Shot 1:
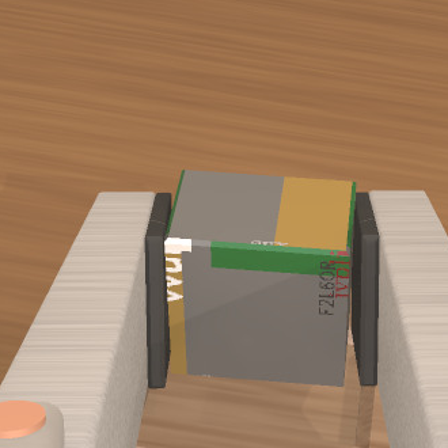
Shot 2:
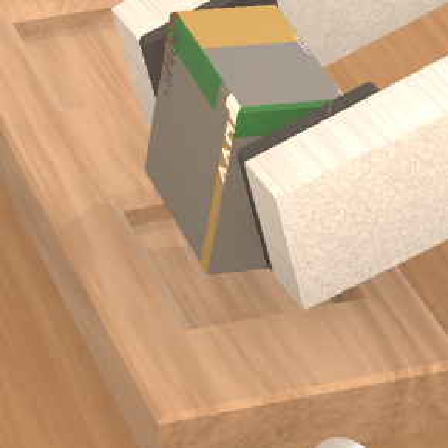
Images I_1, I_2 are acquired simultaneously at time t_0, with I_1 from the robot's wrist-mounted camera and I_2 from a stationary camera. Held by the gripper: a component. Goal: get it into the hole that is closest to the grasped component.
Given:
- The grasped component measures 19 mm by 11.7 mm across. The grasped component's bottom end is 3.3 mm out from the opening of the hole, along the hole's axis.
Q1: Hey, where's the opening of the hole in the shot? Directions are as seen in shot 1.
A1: [258, 368]
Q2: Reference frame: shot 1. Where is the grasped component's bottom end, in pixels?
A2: [263, 343]
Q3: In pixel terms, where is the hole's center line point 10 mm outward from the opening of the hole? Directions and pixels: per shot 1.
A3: [265, 299]
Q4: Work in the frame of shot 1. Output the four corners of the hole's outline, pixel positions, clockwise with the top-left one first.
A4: [169, 307], [367, 337], [356, 437], [139, 403]
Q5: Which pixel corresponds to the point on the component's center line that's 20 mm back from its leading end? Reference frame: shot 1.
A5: [262, 209]
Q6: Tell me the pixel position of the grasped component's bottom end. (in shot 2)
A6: [226, 218]
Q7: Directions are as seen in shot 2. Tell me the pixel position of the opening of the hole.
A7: [231, 244]
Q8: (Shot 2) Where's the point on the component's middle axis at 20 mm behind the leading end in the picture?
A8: [258, 54]
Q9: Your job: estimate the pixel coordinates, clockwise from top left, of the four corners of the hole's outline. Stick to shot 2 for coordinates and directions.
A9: [122, 200], [266, 175], [347, 292], [193, 320]
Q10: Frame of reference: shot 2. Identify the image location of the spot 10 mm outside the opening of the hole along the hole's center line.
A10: [234, 163]
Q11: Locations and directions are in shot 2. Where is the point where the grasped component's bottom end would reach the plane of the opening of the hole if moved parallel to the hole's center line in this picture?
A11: [225, 244]
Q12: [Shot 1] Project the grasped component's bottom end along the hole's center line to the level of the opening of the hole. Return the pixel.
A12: [260, 365]
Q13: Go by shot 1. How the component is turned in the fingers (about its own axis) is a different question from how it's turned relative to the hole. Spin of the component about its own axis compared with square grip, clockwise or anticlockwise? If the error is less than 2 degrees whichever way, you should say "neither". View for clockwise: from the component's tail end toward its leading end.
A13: clockwise
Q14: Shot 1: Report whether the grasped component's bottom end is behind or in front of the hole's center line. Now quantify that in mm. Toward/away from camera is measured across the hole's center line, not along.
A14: behind, 0.6 mm
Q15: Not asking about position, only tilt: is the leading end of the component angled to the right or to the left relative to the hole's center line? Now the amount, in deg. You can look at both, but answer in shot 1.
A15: right, 4.4 degrees
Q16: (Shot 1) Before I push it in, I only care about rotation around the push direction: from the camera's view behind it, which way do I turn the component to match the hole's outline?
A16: Clockwise
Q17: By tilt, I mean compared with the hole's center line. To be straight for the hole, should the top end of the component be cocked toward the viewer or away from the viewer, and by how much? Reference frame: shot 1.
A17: Away from the viewer, 6.3°
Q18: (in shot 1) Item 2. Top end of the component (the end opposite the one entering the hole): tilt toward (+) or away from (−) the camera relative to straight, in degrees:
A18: 6.3°
